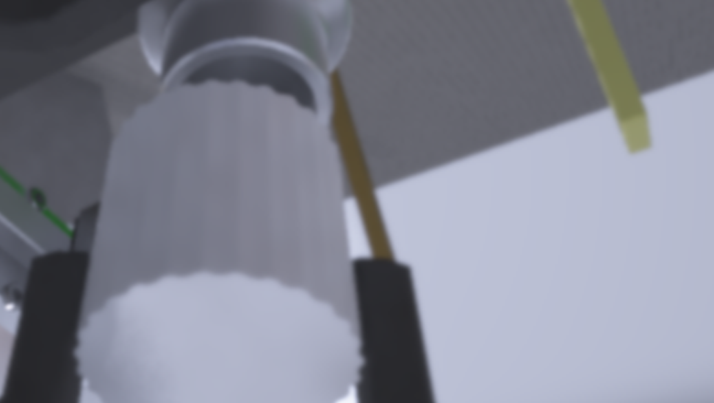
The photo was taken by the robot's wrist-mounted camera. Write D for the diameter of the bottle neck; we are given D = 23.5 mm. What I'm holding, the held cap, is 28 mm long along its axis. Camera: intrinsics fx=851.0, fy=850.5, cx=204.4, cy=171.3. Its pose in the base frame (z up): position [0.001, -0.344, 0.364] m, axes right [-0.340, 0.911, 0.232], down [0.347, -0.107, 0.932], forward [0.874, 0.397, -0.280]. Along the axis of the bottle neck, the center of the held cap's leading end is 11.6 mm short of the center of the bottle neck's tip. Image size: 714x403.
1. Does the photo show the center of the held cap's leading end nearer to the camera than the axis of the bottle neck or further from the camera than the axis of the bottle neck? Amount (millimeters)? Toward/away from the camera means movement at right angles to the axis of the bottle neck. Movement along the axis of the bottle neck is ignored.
nearer, 0.1 mm
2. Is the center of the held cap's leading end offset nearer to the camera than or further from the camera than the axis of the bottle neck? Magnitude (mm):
nearer, 0.1 mm
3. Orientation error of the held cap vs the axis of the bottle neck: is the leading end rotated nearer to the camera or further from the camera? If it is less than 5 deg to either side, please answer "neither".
neither
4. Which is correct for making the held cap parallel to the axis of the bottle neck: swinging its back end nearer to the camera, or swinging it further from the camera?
further
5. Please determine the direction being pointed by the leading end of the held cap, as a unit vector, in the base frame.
[0.40, 0.40, -0.83]
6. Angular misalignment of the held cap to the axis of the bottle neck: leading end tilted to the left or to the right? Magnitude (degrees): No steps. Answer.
0 deg
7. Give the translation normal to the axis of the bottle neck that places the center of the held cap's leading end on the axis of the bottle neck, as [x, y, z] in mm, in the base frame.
[-0.9, 2.4, 0.7]
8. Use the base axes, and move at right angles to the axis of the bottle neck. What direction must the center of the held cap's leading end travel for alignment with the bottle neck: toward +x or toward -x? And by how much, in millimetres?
-x, 0.9 mm
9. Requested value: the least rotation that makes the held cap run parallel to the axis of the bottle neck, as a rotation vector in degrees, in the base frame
[-1, 1, 0]
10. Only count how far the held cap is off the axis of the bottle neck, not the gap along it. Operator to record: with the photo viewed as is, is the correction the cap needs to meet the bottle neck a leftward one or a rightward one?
Rightward
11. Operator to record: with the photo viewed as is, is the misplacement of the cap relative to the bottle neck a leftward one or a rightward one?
Leftward
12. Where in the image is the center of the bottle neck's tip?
(244, 113)
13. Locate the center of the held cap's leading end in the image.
(223, 173)
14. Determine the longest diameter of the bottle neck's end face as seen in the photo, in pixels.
169 px
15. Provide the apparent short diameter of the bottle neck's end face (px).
128 px
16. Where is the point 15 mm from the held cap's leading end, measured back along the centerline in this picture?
(221, 264)
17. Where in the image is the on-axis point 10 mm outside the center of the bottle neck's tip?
(245, 165)
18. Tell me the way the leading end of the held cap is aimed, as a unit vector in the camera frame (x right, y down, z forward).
[0.04, -0.68, 0.74]
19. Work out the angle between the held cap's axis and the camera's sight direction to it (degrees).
43 deg
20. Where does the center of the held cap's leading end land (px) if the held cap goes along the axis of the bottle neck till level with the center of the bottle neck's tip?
(224, 112)
